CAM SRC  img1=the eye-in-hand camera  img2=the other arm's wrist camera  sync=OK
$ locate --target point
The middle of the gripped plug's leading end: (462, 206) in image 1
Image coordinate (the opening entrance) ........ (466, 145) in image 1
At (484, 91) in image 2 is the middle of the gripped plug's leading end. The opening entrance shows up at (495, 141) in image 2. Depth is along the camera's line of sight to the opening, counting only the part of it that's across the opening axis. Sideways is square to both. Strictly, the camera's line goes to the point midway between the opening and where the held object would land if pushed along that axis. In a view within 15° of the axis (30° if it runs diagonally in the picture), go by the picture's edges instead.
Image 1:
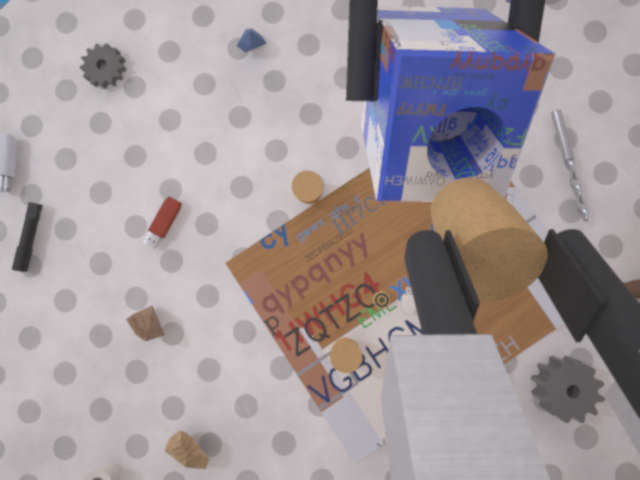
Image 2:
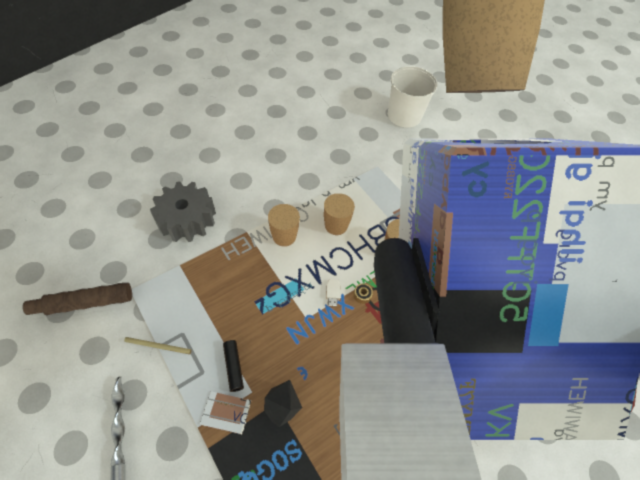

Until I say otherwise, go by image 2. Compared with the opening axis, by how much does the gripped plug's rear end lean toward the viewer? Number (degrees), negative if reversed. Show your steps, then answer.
Leading end at (484, 91)
20 mm back along its center line: (490, 18)
If it were straight, that would be at (491, 18)
The difference has a component of 0.5 px toward the viewer
At about 0.77 px/mm, that's 0.5 / 0.77 = 0.6 mm
Its rear end leans asin(0.6 / 20) = 2° that way, so its leading end points away from the viewer
Final answer: 2
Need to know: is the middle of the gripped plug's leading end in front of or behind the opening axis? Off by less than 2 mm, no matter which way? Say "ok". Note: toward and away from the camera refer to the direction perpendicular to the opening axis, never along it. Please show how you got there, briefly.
Image 2: leading end at (484, 91), opening at (495, 141)
Image 1: leading end at (462, 206), opening at (466, 145)
Let g be the gap along the axis, d the offset away from image 2's camera, and s the offset to the right in image 2
s ≈ -4.5 mm
In image 2 it looks 14.7 mm out along the axis: 1.0 g + 0.04 d = 14.7
In image 1 it looks -11.2 mm across the axis (right is positive): -0.87 d - 0.49 s = -11.2
Solving: g = 14.1 mm, d = 15.4 mm
Final answer: behind
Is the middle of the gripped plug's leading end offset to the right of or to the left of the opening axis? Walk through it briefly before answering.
Leading end at (484, 91), opening at (495, 141)
Gap along the axis ≈ 14.2 mm
Pushed straight in, it lands at (479, 139)
Its miss has a component of 16.4 px to the left
Scale that way ≈ 3.62 px/mm
Offset = 16.4 / 3.62 = 4.5 mm
Final answer: left
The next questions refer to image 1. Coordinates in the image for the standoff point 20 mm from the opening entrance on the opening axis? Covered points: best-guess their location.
(483, 173)
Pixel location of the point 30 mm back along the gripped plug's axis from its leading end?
(493, 261)
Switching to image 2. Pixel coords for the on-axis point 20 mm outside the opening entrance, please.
(504, 63)
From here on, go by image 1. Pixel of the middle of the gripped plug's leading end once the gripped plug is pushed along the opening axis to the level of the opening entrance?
(452, 184)
